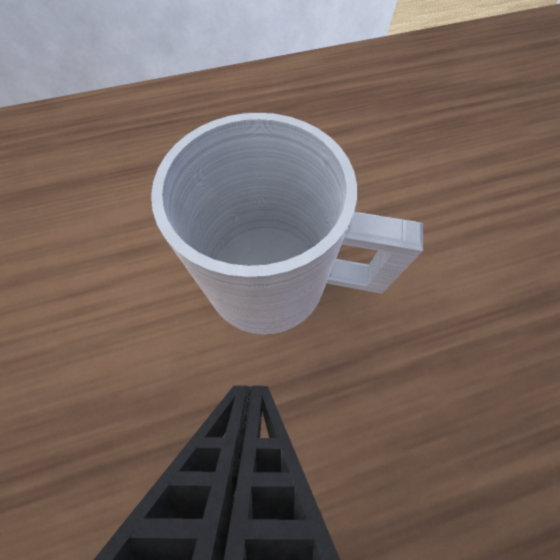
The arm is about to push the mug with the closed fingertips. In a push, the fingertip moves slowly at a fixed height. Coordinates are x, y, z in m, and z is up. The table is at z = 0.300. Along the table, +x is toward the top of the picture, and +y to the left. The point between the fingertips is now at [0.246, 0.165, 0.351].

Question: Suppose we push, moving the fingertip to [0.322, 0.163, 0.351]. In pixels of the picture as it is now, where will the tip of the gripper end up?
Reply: [261, 206]

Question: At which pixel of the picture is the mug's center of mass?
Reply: [275, 250]

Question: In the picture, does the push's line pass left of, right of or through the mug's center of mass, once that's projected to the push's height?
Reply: Left of it

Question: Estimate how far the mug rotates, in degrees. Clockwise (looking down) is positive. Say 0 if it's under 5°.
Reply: 16

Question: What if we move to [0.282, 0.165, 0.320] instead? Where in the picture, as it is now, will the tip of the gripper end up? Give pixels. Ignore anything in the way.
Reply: [259, 315]

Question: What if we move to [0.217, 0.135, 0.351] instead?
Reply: [349, 499]
